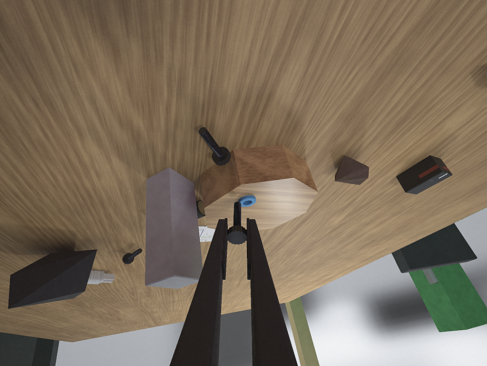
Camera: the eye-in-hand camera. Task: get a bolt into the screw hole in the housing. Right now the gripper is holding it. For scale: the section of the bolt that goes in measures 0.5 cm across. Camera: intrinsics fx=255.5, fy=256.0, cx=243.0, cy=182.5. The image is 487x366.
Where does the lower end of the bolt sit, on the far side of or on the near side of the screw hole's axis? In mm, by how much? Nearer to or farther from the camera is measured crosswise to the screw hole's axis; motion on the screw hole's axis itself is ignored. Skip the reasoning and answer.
3.3 mm to the near side
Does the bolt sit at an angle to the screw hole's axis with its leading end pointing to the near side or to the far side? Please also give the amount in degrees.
22.4° to the far side
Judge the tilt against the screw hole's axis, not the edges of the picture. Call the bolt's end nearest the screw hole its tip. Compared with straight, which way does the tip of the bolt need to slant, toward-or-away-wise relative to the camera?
Toward the camera
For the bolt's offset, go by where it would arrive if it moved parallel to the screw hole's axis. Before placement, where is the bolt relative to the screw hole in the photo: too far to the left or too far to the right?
It's too far to the left.
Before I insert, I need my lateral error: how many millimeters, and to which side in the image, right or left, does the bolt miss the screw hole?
6.8 mm, left
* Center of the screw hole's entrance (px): (247, 202)
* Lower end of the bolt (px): (237, 204)
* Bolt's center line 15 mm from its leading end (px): (237, 220)
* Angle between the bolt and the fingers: 0.0°
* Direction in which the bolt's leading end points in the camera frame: [-0.01, -0.60, 0.80]
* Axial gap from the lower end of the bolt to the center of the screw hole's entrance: 1.1 mm
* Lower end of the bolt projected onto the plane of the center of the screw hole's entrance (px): (237, 202)
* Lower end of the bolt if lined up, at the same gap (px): (247, 204)
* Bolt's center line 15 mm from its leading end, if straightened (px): (241, 224)
